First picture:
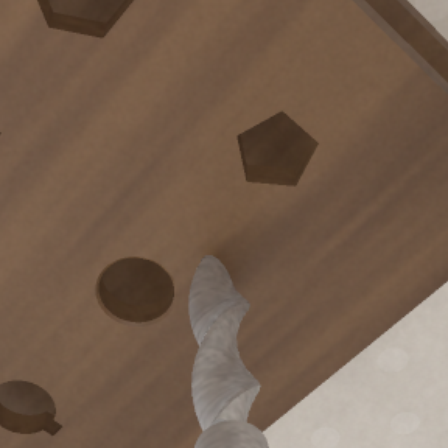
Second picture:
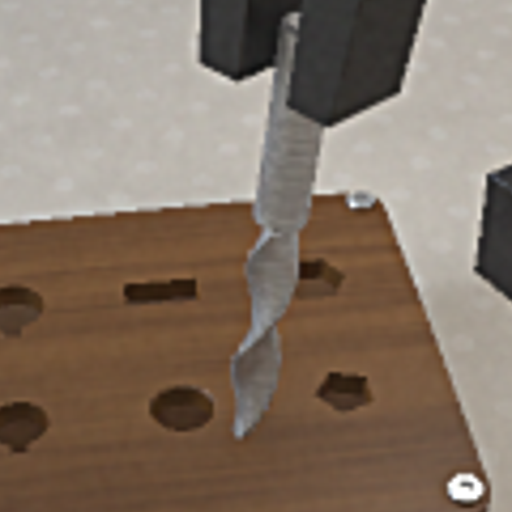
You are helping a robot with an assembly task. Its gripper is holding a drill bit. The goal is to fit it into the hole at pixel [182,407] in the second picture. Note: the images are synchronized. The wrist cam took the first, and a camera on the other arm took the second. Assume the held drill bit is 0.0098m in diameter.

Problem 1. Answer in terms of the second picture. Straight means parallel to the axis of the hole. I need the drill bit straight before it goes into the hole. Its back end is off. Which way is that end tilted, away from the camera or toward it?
Away from the camera.
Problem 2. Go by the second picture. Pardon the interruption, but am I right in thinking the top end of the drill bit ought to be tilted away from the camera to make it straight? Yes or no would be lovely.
No
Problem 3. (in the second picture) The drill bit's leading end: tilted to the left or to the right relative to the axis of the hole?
left
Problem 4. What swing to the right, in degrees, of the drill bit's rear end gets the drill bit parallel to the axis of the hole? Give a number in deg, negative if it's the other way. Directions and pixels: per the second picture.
-6.7
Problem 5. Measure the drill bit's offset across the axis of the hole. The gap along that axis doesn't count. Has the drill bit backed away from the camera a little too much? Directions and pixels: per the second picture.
No
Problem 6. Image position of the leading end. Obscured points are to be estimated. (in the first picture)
(217, 280)
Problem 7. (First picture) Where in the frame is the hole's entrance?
(136, 292)
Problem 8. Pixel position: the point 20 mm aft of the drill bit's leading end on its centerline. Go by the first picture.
(222, 339)
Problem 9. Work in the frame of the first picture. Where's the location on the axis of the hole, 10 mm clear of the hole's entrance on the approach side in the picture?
(132, 327)
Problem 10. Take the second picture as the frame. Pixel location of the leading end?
(245, 422)
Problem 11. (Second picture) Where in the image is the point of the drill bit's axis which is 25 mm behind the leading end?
(262, 325)
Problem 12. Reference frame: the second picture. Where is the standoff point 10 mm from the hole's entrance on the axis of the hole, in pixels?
(181, 371)
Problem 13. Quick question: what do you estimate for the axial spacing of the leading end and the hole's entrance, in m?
0.0016 m
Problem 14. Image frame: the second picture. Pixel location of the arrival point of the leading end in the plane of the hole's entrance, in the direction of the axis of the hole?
(245, 428)
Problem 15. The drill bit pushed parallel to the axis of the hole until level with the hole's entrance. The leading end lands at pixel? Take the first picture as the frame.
(217, 274)
